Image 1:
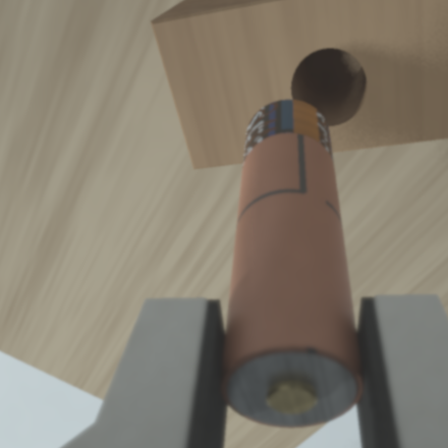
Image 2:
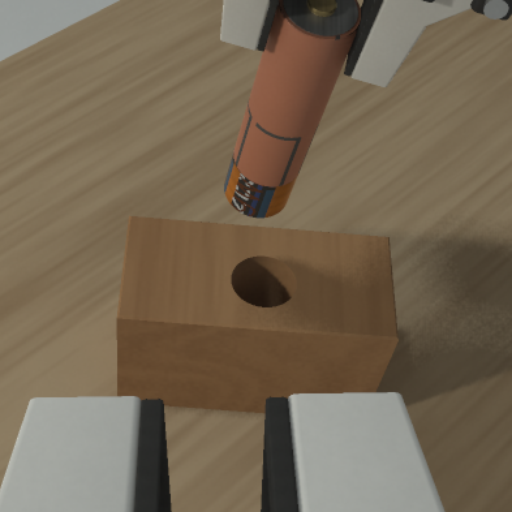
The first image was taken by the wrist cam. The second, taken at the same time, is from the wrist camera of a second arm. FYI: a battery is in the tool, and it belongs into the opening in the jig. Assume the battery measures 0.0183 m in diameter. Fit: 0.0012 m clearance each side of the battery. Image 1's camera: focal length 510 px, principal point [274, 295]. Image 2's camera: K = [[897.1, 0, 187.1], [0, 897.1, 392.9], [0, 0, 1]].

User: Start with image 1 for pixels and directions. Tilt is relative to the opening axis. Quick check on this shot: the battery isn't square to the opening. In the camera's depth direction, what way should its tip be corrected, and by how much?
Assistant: Away from the camera, 5.6°

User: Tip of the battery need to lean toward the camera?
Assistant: No

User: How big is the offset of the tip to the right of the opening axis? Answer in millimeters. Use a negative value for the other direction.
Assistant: -7.1

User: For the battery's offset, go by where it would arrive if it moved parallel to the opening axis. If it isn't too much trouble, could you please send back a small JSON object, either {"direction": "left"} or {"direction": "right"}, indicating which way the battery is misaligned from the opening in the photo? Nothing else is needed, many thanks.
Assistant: {"direction": "left"}

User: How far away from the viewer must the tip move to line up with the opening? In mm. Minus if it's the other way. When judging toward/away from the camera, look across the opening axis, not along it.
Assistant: -1.3

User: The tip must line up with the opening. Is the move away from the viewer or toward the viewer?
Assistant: toward

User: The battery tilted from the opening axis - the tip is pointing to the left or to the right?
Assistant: left

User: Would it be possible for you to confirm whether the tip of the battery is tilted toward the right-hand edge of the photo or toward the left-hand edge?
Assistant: It is tilted toward the left-hand edge.

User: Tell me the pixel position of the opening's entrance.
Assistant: [328, 89]

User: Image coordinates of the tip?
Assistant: [287, 139]

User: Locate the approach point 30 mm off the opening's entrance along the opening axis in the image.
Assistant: [322, 129]

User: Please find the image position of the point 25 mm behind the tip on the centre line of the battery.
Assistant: [288, 207]

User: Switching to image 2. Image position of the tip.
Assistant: [256, 191]

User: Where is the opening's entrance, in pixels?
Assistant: [263, 281]

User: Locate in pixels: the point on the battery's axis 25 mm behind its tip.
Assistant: [277, 131]

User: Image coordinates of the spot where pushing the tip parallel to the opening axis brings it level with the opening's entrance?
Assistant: [241, 276]

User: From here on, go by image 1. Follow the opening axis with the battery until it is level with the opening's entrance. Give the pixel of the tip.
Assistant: [302, 88]
